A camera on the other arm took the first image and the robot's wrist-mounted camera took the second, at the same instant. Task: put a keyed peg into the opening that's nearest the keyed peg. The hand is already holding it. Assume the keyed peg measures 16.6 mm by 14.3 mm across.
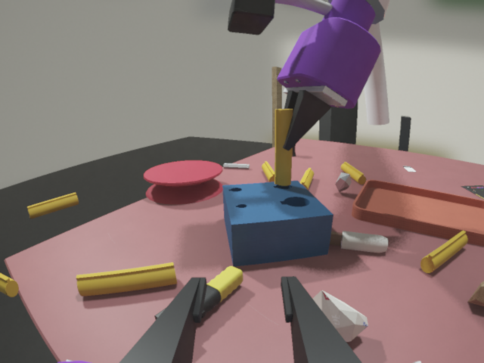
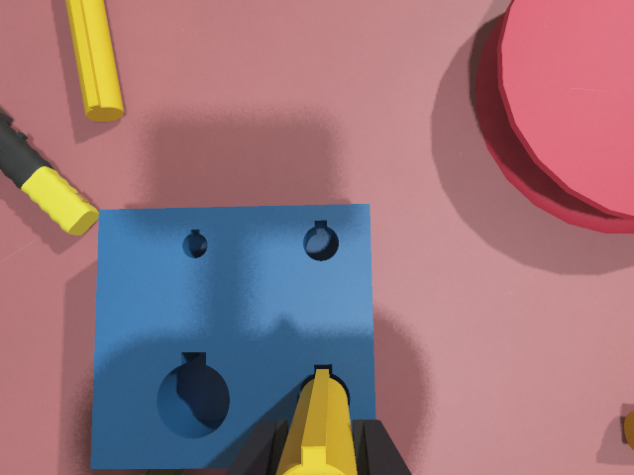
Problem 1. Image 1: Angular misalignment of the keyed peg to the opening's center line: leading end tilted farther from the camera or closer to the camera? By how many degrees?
0 degrees

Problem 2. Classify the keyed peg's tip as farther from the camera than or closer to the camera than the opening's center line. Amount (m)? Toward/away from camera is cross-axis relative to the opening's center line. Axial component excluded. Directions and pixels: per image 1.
0.0000 m
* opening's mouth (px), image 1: [283, 186]
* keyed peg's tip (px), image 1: [283, 183]
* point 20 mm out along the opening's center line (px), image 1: [284, 167]
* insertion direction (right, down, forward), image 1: [0.02, 0.95, 0.32]
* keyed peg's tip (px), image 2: [323, 401]
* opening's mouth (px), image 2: [323, 399]
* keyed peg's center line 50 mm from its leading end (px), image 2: [318, 459]
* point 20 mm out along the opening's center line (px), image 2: [322, 416]
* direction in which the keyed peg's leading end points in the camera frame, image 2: [0.03, 0.11, 0.99]
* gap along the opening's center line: 0.0029 m
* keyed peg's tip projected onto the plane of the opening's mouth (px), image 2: [323, 399]
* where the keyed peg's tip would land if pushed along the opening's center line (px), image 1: [283, 186]

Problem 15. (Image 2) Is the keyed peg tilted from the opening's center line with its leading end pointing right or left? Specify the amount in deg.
0 degrees
